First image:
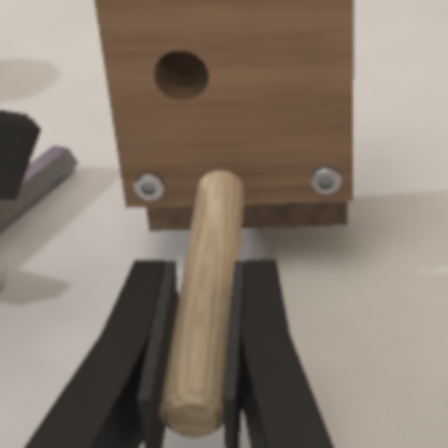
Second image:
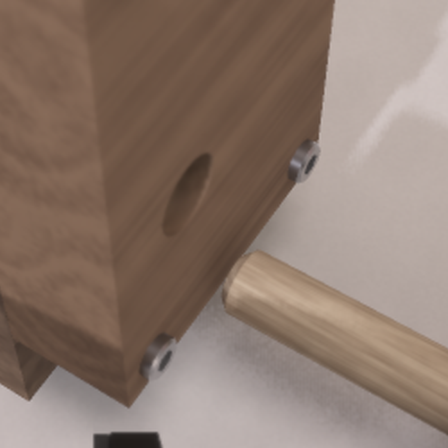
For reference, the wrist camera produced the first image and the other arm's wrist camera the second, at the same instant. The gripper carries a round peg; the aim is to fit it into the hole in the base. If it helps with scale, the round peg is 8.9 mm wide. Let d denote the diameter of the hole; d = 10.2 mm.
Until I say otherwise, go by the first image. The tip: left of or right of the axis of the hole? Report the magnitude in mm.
right, 11 mm
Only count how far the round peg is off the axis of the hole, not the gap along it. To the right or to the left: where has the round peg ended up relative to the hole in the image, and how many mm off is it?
To the right, 11 mm
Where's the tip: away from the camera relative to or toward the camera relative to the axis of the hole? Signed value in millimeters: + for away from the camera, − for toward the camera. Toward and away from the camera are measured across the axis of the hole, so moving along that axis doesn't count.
21
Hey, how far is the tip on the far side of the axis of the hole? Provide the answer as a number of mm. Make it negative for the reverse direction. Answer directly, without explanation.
21
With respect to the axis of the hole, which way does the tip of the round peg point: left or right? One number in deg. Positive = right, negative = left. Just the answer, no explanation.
0
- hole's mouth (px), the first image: [181, 75]
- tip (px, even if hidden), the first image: [221, 187]
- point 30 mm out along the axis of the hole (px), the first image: [159, 157]
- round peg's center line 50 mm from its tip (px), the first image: [197, 377]
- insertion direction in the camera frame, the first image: [0.00, -0.46, 0.89]
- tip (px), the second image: [234, 276]
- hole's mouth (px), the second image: [188, 195]
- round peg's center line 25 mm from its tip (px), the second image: [417, 375]
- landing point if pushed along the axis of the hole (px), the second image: [216, 266]
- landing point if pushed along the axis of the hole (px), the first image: [222, 179]
